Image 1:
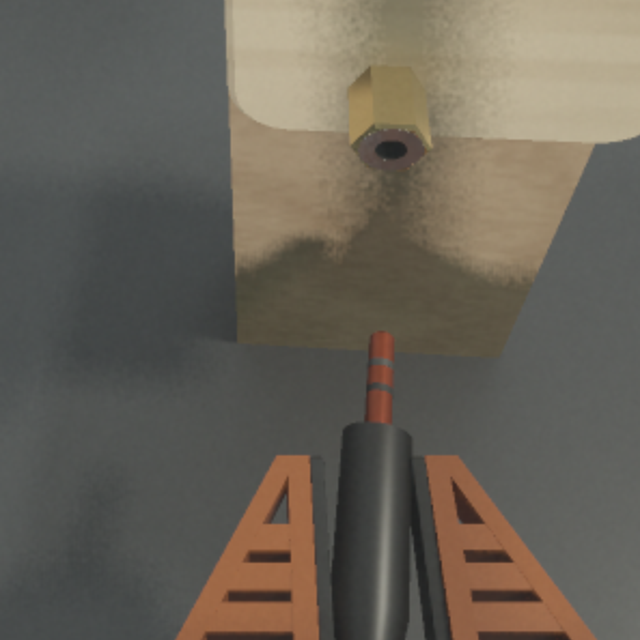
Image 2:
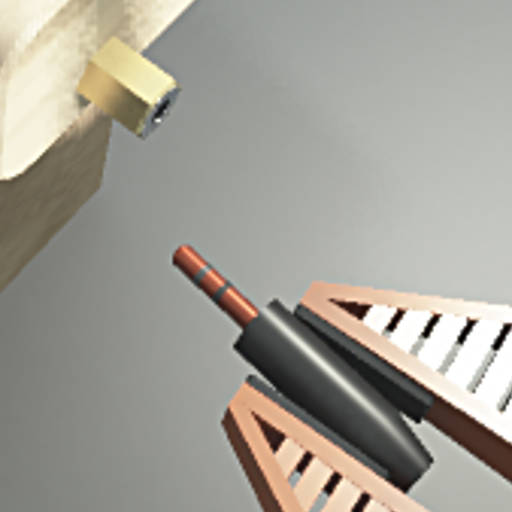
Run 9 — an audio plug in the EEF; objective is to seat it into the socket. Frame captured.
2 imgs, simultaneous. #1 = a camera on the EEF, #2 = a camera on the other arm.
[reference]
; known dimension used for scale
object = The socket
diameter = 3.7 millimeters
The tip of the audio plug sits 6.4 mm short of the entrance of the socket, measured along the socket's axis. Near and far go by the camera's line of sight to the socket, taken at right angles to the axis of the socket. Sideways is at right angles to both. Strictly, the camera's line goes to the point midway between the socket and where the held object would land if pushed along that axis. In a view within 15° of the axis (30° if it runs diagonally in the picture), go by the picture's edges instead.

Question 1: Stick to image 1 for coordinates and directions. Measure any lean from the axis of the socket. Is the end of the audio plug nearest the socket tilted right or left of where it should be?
right

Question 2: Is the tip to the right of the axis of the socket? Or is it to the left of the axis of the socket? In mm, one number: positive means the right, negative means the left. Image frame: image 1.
-2.5

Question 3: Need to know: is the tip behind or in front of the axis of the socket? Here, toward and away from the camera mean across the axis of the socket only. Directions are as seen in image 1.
behind
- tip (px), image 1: (382, 335)
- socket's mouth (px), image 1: (391, 150)
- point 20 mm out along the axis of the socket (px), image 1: (402, 304)
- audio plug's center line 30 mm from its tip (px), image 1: (370, 577)
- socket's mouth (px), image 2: (160, 111)
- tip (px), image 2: (177, 251)
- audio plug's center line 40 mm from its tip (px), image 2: (414, 472)
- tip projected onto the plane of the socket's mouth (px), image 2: (141, 223)
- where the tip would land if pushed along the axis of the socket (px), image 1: (380, 294)

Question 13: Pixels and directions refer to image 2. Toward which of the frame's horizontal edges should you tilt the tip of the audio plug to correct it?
Toward the bottom edge

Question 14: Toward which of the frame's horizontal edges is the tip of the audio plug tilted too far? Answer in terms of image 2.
Toward the top edge

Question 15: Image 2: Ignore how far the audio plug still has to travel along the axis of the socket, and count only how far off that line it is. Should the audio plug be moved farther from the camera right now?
No

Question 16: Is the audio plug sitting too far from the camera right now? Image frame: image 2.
Yes
